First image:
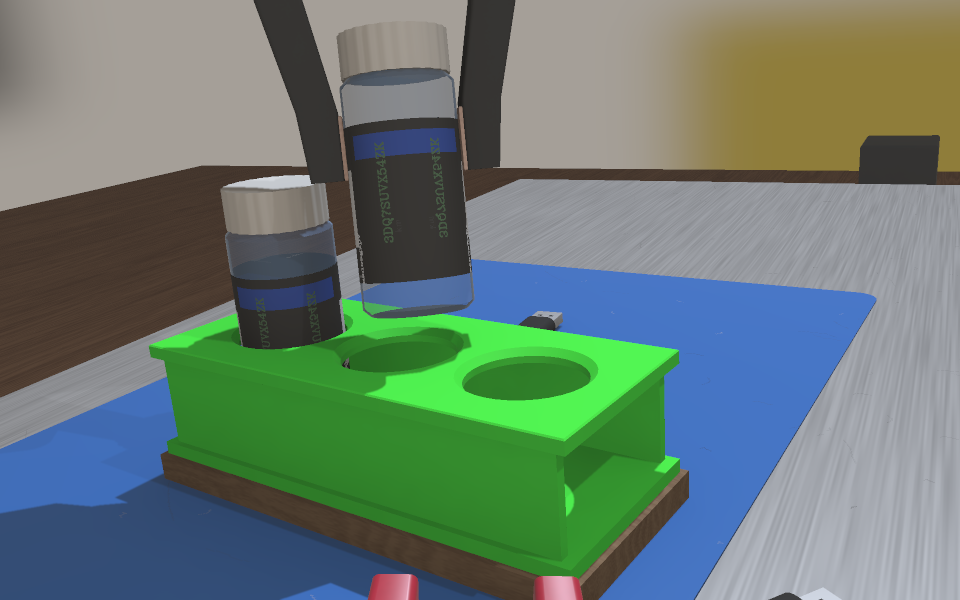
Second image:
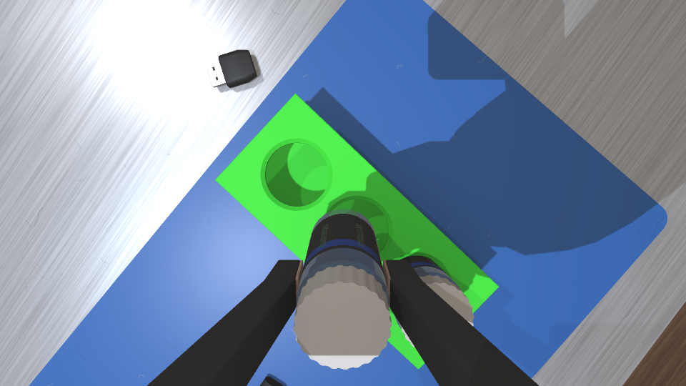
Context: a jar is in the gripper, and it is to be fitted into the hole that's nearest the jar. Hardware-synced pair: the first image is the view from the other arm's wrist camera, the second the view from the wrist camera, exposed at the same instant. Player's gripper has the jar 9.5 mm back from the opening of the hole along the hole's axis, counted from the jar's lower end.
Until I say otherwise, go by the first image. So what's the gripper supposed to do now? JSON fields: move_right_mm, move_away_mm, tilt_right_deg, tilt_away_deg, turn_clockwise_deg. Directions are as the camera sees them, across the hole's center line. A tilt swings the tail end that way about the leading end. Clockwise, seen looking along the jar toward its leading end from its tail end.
{"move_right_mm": -7.0, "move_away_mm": -2.5, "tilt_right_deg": 0, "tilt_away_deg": -11, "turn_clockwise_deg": 0}
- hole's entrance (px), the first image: [398, 347]
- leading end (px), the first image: [419, 311]
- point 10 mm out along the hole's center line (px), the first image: [395, 314]
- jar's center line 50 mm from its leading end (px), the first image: [401, 134]
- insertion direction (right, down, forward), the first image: [0.07, 0.96, 0.29]
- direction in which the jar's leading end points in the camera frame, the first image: [0.09, 0.99, 0.10]
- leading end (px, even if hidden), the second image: [343, 238]
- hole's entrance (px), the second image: [356, 231]
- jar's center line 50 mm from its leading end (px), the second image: [342, 285]
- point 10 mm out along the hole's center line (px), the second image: [357, 234]
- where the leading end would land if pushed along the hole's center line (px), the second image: [343, 235]
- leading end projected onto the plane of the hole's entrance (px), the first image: [422, 342]
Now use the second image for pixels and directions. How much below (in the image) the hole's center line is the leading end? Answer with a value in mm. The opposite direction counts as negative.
+2.3
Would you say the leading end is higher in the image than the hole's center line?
no
